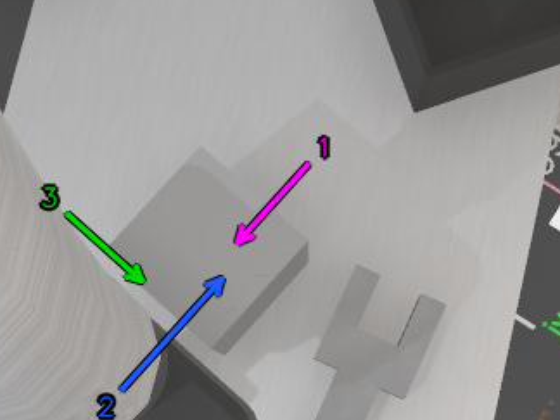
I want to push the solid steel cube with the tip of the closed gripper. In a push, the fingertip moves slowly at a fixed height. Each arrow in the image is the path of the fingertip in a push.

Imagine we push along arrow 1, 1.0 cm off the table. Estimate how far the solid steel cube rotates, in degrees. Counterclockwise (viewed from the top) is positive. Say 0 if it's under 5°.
0
